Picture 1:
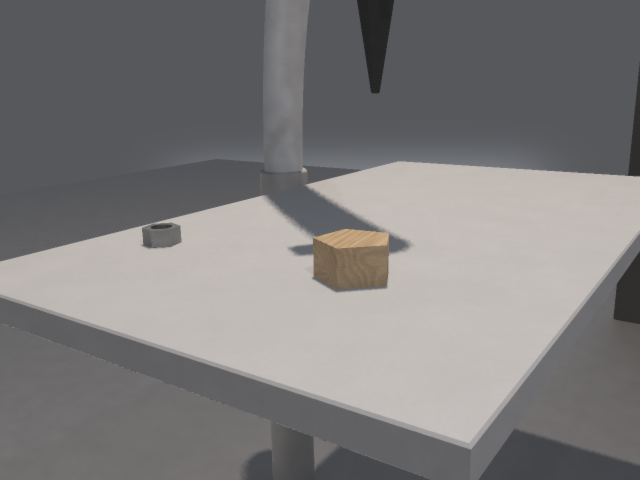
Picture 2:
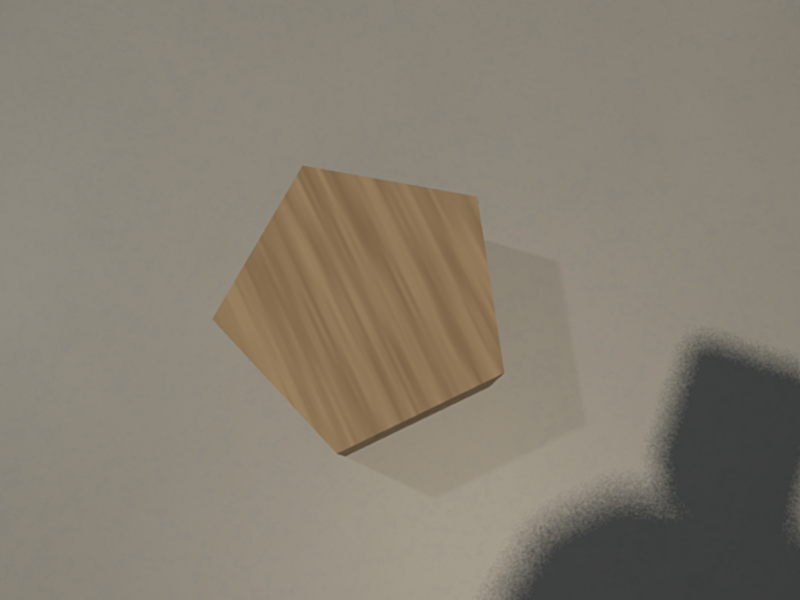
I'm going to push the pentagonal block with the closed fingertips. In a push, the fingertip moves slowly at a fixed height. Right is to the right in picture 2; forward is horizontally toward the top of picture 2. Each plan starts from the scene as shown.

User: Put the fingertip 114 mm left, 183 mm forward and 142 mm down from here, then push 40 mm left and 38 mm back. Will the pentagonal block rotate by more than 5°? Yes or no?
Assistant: Yes

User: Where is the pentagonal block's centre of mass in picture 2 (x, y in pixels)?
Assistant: (368, 312)

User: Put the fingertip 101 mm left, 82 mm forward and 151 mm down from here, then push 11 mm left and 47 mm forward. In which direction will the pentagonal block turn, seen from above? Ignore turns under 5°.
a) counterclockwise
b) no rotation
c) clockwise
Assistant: b

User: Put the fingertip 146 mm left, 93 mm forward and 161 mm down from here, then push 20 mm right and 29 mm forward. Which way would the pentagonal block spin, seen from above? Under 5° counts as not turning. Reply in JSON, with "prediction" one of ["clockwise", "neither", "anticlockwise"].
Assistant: {"prediction": "neither"}

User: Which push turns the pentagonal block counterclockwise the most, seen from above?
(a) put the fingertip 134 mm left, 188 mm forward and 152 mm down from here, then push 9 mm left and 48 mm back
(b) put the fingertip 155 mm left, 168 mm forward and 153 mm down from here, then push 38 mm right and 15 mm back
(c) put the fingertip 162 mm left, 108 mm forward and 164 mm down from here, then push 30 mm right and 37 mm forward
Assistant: (a)
